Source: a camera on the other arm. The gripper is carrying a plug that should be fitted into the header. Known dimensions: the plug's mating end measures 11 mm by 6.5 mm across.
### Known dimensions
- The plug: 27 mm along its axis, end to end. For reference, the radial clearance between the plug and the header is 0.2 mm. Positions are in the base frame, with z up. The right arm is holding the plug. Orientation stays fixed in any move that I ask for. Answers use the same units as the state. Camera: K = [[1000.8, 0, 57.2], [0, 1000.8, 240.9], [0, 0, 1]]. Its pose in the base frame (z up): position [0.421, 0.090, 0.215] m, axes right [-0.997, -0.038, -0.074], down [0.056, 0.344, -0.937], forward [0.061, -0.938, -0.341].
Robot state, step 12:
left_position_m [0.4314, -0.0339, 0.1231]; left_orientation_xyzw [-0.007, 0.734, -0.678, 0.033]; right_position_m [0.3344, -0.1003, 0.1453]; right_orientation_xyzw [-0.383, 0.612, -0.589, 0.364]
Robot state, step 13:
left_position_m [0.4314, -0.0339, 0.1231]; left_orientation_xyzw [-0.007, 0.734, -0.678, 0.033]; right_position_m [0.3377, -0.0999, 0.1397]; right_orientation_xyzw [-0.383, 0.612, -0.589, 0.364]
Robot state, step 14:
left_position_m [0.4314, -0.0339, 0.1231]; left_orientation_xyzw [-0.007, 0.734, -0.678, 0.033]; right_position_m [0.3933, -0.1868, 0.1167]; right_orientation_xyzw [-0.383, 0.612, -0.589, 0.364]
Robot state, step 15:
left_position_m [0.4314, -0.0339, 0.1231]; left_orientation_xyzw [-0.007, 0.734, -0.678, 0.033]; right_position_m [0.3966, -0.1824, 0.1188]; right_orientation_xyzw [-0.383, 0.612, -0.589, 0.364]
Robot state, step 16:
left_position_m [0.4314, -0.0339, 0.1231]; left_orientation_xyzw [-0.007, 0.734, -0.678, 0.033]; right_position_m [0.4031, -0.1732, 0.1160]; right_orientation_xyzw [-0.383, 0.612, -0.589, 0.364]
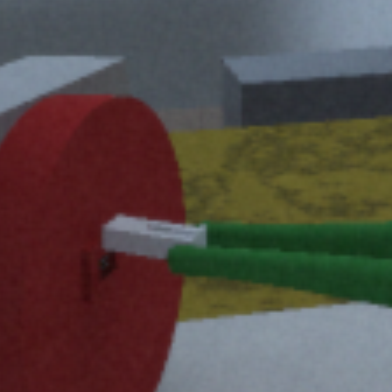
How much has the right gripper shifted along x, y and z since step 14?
[0.0098, 0.0136, -0.0007]
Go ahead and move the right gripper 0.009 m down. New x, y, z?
[0.4031, -0.1732, 0.1070]
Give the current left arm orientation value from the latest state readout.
[-0.007, 0.734, -0.678, 0.033]
